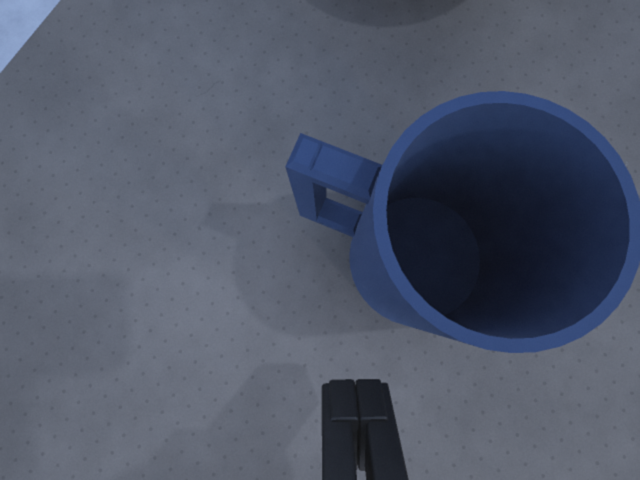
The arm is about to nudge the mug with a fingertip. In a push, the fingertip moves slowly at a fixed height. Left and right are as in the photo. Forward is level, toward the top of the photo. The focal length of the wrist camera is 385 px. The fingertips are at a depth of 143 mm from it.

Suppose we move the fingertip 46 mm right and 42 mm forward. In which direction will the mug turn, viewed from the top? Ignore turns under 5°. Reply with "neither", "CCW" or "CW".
CCW
